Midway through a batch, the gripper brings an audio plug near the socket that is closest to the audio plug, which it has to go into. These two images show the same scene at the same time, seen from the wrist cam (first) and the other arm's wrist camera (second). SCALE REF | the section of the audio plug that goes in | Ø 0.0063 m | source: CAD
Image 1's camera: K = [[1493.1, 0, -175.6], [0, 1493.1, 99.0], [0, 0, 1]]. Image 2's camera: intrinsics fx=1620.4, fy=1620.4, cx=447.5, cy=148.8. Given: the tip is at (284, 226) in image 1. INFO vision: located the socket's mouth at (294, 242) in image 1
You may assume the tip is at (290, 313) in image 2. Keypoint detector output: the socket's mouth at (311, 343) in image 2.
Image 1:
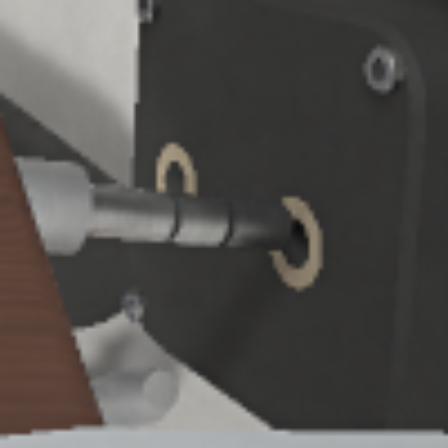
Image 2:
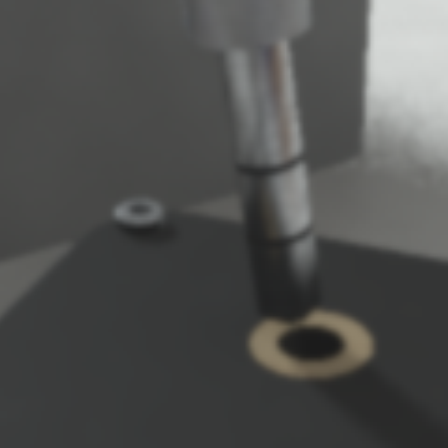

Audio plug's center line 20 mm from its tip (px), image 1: (144, 214)
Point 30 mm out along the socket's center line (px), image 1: (82, 261)
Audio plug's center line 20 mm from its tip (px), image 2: (263, 127)
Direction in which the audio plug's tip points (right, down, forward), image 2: [0.08, 0.91, 0.41]
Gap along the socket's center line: 2 mm
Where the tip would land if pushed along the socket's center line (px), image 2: (289, 333)
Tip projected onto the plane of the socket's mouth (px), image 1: (300, 225)
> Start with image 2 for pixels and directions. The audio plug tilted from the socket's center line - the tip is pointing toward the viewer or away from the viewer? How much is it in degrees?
Toward, 1°
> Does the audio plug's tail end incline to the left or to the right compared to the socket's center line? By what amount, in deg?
Left, 9°
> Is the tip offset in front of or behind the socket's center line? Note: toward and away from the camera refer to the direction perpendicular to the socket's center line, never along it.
Behind
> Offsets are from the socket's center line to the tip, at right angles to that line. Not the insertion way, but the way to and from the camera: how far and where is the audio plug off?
2 mm too far from the camera
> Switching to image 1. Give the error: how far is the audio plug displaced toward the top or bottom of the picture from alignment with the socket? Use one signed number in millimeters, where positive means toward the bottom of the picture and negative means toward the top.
-2 mm
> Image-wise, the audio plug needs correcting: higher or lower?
Lower
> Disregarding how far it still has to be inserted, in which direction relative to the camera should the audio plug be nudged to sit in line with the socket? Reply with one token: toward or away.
away
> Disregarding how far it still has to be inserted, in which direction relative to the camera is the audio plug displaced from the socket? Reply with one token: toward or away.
toward
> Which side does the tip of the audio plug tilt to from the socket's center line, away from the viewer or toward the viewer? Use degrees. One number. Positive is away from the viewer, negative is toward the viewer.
+1
